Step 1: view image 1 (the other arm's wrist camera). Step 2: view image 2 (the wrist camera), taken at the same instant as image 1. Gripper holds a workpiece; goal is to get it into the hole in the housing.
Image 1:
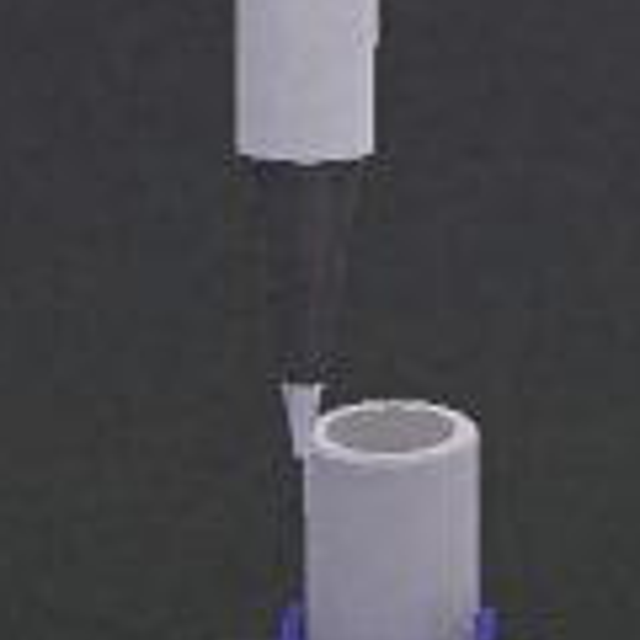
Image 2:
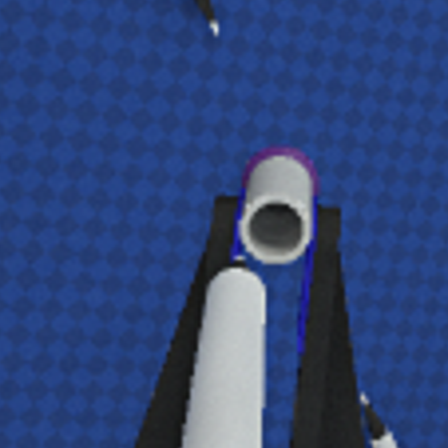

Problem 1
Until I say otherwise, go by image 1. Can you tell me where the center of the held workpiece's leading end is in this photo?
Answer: [302, 456]

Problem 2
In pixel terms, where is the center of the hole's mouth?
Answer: [390, 429]

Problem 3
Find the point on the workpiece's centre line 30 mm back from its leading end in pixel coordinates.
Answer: [306, 49]

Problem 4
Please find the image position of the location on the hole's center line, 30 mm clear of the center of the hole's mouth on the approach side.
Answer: [387, 40]

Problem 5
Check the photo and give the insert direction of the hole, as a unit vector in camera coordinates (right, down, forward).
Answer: [0.00, 0.99, 0.17]

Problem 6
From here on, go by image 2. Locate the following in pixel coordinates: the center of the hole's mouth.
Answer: [275, 229]

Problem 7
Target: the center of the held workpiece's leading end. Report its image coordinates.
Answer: [239, 258]

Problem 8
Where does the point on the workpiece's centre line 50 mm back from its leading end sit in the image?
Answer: [230, 352]

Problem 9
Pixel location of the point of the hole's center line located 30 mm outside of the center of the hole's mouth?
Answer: [271, 278]

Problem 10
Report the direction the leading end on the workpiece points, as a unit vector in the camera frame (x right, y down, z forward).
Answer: [-0.03, -0.14, 0.99]

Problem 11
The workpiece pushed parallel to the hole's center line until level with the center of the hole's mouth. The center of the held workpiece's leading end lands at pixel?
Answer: [239, 258]

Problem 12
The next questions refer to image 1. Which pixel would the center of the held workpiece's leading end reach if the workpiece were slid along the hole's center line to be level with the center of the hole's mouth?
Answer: [302, 458]

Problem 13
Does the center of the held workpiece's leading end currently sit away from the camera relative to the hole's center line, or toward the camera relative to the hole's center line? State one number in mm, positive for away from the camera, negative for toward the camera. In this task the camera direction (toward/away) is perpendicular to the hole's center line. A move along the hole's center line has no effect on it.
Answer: -5.4

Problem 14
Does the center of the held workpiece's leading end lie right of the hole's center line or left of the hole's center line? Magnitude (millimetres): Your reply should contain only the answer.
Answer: Left, 6.6 mm

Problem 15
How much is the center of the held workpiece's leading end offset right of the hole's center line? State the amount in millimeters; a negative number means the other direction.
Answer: -6.6

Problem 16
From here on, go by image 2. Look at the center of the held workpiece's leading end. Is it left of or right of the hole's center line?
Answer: Left

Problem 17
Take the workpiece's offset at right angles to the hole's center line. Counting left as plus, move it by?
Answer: -5.7 mm
